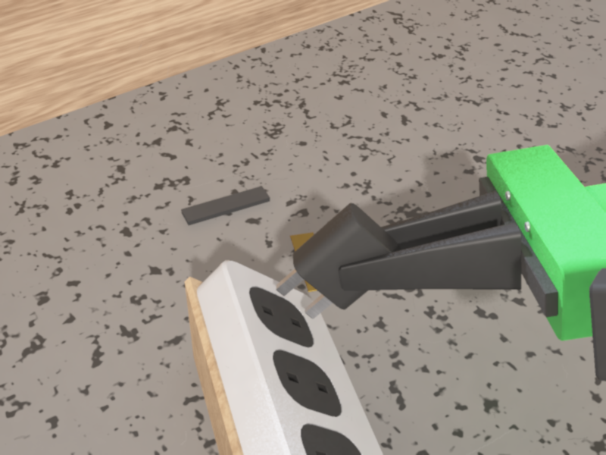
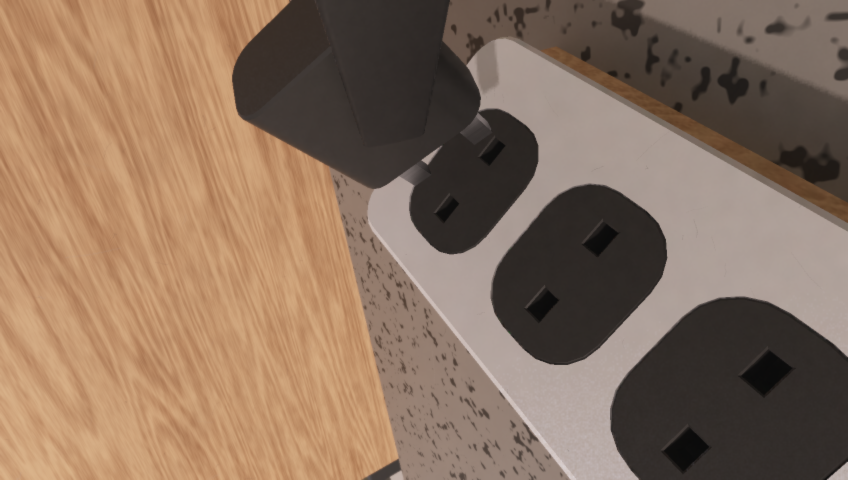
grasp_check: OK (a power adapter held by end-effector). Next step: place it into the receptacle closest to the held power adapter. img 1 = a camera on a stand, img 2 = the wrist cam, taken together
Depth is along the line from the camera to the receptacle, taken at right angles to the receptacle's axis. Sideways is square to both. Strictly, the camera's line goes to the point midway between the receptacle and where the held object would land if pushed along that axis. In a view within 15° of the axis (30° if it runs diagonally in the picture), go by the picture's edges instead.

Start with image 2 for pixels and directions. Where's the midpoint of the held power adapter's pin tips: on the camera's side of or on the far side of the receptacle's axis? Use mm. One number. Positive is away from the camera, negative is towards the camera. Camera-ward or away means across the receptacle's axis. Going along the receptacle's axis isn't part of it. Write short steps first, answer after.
Image 2: leading end at [451, 155], receptacle at [468, 179]
Image 1: leading end at [294, 302], receptacle at [282, 316]
Let g be the gap along the axis, d the offset away from image 2's camera, and s the offset downward in image 2
s ≈ -3.1 mm
In image 2 it looks 8.2 mm out along the axis: 0.64 g + 0.77 d + 0.01 s = 8.2
In image 1 it looks 9.7 mm out along the axis: 0.91 g + 0.25 d - 0.34 s = 9.7
Solving: g = 8.5 mm, d = 3.6 mm
Answer: 3.6
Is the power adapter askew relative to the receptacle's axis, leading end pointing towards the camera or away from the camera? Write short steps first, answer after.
Leading end at [451, 155]
50 mm back along its center line: [332, 65]
If it were straight, that would be at [325, 69]
The difference has a component of 3.5 px towards the camera
At about 2.47 px/mm, that's 3.5 / 2.47 = 1.4 mm
Its back end leans asin(1.4 / 50) = 2° that way, so its leading end points away from the camera
Answer: Away
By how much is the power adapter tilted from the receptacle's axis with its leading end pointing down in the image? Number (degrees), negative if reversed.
2
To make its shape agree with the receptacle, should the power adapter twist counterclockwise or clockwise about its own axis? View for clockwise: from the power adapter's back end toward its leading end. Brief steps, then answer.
Across its leading end, its midline runs from [414, 181] to [491, 127]
Matched to the receptacle, that would run from [421, 192] to [482, 117]
So it's rolled about 21° clockwise
Answer: Counterclockwise
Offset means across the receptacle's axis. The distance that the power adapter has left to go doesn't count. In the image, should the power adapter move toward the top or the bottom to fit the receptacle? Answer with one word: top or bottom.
bottom
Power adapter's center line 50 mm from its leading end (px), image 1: [361, 245]
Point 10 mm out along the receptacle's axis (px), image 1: [294, 304]
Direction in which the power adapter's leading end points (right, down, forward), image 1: [-0.71, 0.63, 0.32]
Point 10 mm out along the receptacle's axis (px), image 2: [450, 167]
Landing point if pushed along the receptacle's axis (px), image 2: [467, 166]
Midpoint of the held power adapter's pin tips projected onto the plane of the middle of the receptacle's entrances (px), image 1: [283, 312]
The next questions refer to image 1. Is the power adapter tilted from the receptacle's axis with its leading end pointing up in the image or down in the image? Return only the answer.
Up
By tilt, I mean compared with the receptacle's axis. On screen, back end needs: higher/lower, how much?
Higher, 2°
